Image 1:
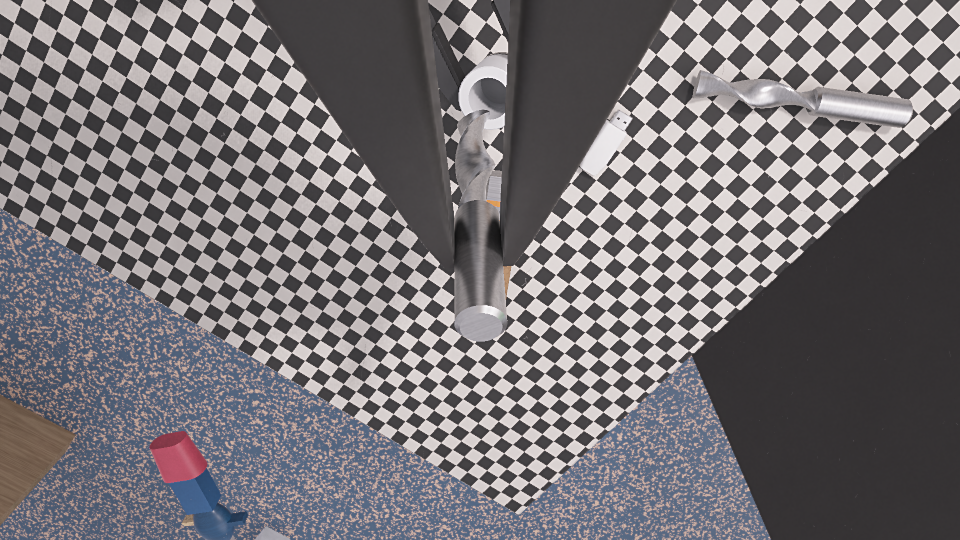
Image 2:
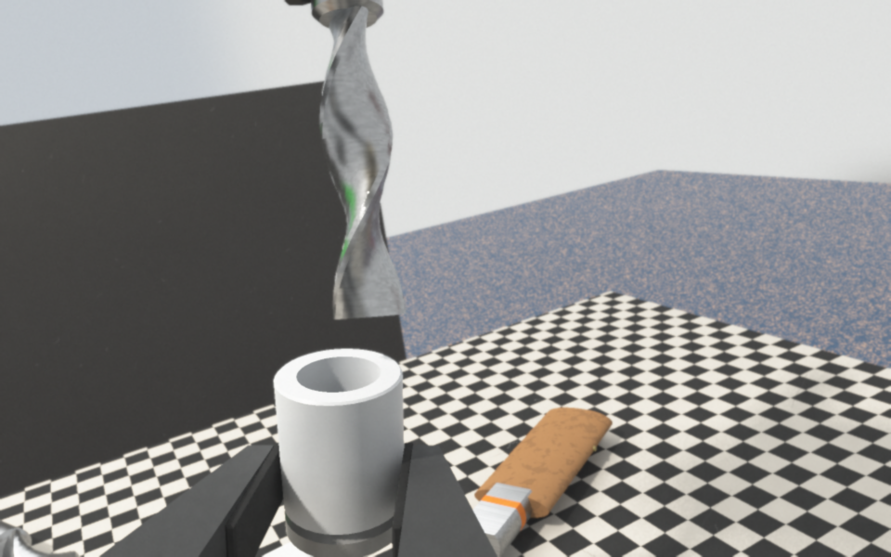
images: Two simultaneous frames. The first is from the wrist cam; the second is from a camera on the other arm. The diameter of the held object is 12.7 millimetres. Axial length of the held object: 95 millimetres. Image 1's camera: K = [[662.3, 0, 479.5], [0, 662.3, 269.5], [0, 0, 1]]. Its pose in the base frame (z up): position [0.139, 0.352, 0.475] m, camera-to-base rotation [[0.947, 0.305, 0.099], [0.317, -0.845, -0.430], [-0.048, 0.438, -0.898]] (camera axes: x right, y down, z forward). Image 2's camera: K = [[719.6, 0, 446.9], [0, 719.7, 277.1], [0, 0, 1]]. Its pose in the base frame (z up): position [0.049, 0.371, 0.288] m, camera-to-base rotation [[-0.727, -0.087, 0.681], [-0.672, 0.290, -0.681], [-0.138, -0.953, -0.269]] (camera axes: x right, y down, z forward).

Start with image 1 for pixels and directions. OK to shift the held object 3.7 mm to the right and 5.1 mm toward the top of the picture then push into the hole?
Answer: No. Tilt the held object's rear end 12 degrees to the left and 16 degrees toward the top of the picture, pivoting on its leading end. Then make that move, and guide it straight in.
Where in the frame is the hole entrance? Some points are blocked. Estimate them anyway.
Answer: (488, 99)
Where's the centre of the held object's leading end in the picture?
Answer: (473, 119)
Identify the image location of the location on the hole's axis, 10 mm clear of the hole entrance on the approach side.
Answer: (483, 105)
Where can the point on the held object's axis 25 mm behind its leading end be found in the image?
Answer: (475, 161)
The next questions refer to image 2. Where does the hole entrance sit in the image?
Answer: (338, 373)
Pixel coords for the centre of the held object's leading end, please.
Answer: (370, 316)
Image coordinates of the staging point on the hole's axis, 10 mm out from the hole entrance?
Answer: (336, 319)
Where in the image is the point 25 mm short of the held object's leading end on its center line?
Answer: (359, 173)
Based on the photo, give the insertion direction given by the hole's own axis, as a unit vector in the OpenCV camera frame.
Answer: [0.00, 0.95, 0.30]
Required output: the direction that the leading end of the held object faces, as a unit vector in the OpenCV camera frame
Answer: [0.08, 1.00, -0.03]
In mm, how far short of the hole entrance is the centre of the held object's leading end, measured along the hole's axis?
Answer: 9.4 mm
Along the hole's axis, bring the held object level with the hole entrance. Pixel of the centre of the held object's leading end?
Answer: (371, 365)
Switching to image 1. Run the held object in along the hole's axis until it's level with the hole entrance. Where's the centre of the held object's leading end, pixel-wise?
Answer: (478, 112)
